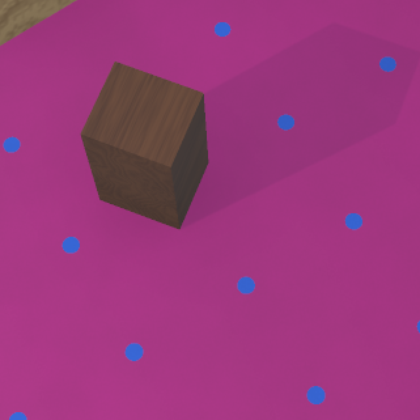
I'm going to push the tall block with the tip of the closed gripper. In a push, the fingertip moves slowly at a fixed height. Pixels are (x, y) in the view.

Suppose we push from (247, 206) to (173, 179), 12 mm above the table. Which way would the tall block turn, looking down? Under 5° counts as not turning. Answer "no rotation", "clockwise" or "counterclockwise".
no rotation
